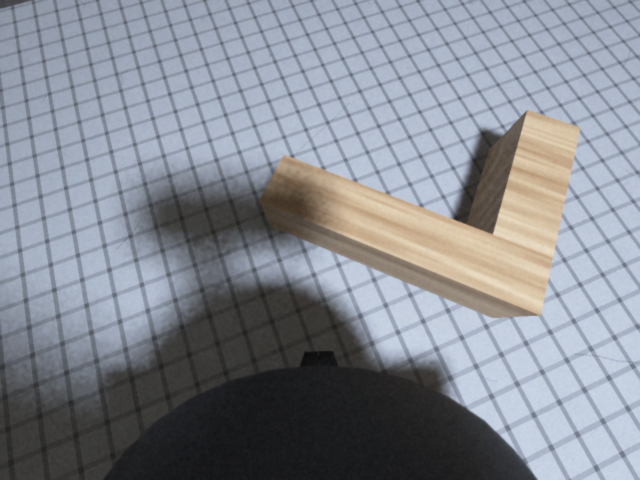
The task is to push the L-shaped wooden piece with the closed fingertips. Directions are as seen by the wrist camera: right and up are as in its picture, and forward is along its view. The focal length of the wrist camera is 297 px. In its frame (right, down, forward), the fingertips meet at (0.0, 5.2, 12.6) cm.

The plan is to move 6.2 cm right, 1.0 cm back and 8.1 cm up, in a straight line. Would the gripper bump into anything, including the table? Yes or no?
Yes

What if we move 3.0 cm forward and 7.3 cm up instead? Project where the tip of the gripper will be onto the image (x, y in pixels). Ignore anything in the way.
(319, 200)

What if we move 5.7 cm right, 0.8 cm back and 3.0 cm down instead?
(463, 448)
